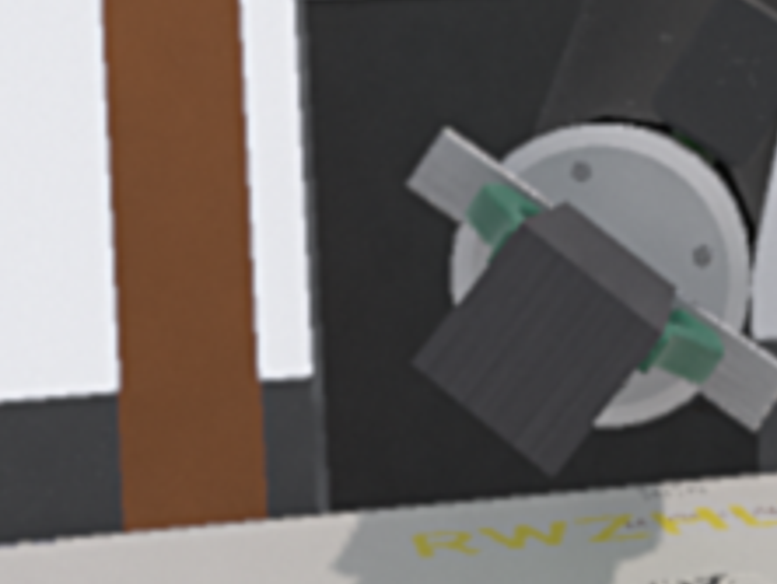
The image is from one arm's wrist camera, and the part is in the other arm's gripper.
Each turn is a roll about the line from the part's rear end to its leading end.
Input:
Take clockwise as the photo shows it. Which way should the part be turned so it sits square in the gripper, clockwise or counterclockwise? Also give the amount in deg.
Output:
counterclockwise, 3°
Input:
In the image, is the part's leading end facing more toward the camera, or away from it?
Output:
toward
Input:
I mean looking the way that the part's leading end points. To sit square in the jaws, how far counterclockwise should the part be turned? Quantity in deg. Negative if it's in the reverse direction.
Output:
-3
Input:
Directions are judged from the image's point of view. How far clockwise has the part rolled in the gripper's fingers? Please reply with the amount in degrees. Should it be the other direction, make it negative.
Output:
3
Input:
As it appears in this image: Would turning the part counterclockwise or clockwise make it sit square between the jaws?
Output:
counterclockwise
